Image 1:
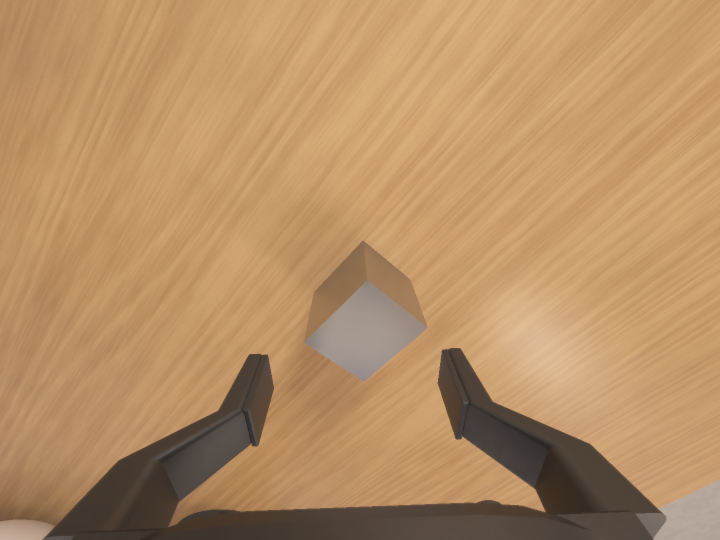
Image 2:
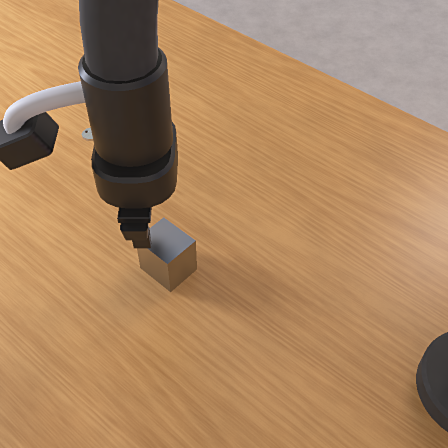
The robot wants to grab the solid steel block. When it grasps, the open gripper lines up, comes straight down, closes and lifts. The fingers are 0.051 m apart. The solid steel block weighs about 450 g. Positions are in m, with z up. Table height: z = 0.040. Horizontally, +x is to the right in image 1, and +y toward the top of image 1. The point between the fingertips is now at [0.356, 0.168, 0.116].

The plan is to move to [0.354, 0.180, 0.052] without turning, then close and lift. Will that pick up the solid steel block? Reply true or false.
false

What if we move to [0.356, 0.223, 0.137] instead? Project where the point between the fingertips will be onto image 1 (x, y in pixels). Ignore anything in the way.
[356, 212]

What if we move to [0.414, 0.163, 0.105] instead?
[520, 351]

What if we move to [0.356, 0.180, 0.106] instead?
[355, 315]

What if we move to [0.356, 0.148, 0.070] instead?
[354, 328]

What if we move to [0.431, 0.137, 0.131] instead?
[597, 472]

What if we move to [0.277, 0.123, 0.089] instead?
[173, 404]

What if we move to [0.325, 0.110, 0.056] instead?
[297, 370]

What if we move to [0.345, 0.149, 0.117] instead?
[321, 417]
